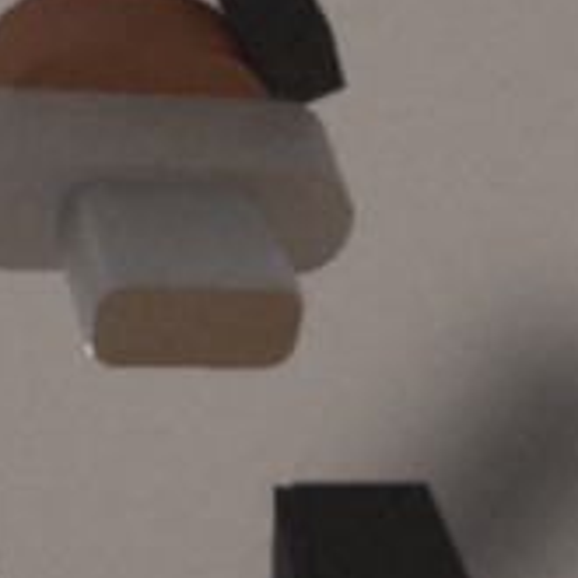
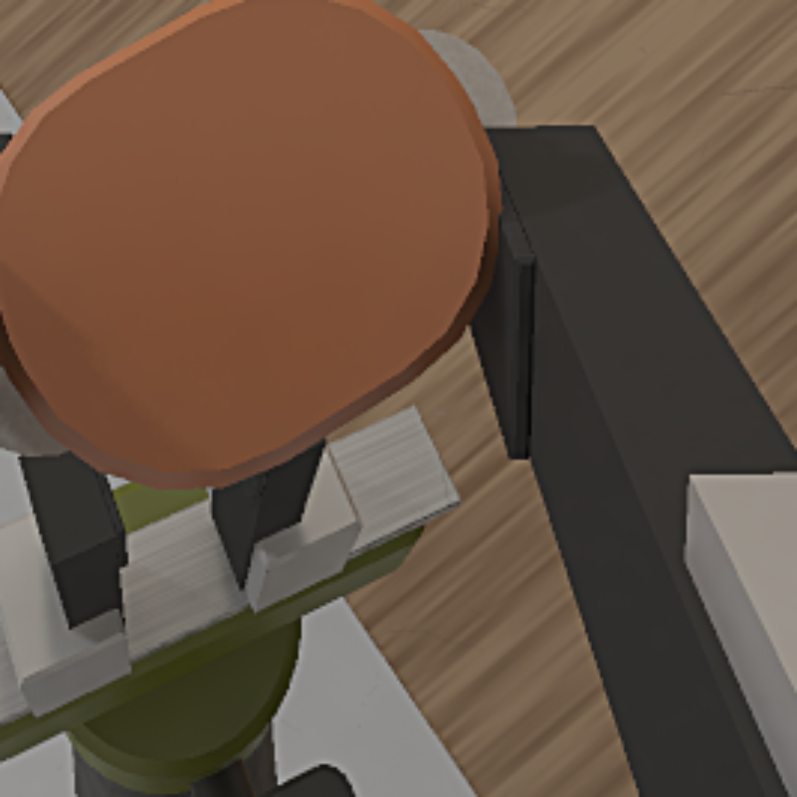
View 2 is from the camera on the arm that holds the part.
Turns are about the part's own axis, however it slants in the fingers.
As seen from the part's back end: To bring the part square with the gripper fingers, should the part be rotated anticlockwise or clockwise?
clockwise
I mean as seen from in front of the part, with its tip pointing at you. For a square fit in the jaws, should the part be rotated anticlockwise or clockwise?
anticlockwise
